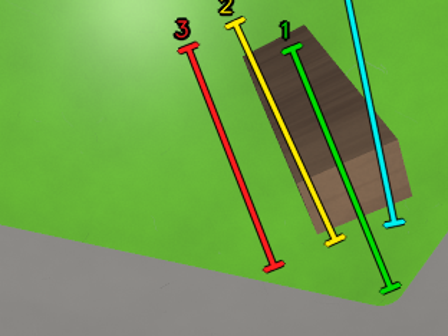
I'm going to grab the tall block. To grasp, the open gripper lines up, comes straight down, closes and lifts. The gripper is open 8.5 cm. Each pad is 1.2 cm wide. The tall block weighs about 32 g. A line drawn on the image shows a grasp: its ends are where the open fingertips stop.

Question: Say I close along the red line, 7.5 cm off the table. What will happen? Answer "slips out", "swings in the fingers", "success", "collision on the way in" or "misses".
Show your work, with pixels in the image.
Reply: Open fingertips: [188, 47] and [274, 266]
Way in: clear.
Between the pads: nothing. They close 0.9 cm to the side of it.
Answer: misses
